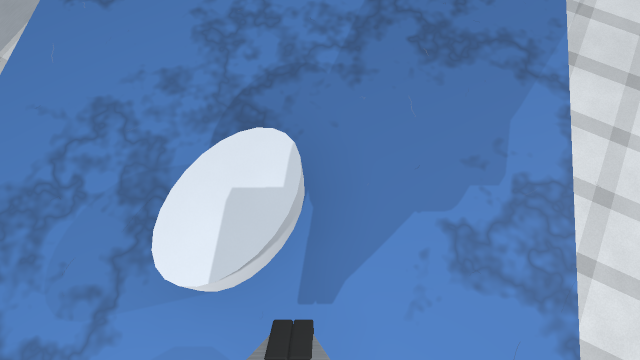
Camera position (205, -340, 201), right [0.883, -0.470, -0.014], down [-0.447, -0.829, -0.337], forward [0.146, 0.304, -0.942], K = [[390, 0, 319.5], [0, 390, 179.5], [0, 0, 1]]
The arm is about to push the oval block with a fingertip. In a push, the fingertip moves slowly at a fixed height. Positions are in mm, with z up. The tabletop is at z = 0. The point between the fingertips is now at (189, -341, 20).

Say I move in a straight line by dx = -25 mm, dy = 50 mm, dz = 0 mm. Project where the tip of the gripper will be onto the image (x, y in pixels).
(196, 264)

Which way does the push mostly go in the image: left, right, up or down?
left

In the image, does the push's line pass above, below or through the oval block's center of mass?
Below it

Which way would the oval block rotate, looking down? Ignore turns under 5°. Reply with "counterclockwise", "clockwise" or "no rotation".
clockwise

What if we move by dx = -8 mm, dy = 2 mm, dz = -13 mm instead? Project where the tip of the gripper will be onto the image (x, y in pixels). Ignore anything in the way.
(277, 342)
